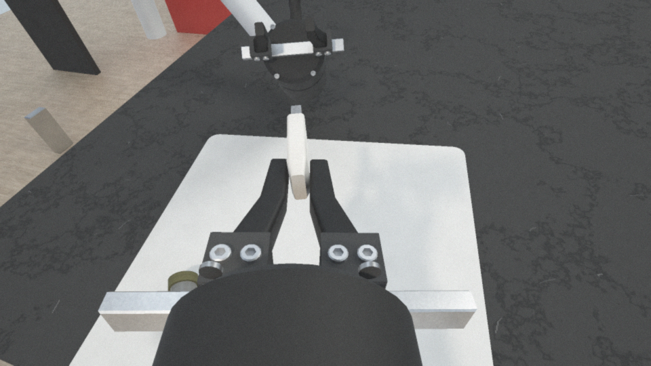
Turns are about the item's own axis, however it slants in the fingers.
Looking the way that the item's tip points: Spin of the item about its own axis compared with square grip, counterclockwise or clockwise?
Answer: counterclockwise
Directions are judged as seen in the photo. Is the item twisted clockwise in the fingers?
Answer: no
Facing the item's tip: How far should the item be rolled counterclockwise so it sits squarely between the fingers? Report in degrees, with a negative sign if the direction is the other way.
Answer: 6
